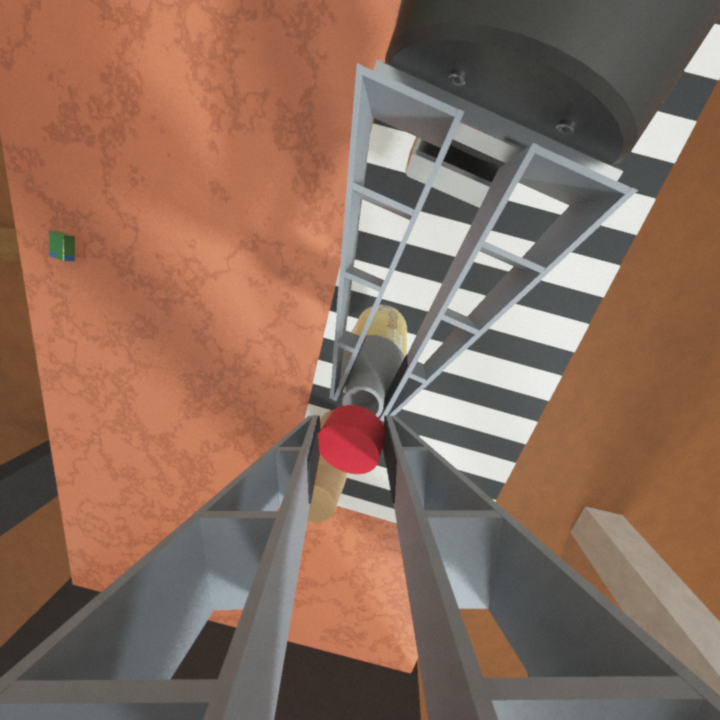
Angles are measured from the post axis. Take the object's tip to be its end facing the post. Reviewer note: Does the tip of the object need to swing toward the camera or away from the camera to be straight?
The tip needs to swing 9.2° away from the camera.
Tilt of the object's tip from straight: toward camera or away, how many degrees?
Toward, 9.2°
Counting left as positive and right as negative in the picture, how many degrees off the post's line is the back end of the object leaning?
7.5°
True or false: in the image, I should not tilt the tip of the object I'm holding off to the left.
False
